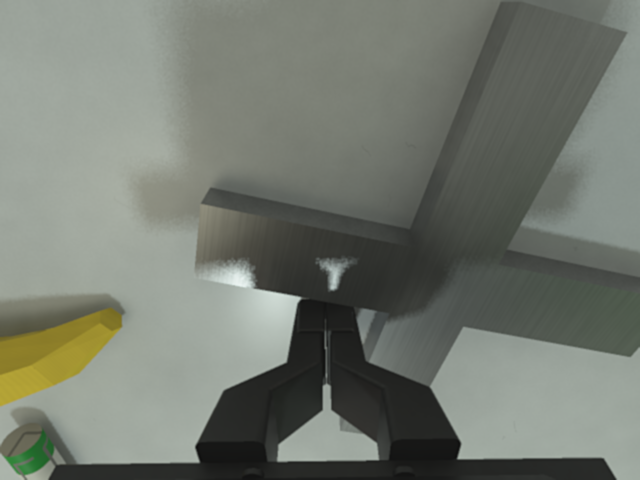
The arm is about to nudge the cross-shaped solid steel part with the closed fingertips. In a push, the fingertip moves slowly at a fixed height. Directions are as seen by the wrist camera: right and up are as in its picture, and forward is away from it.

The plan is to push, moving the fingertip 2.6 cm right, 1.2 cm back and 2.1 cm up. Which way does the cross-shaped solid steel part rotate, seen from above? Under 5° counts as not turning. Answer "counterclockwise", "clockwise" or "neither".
clockwise
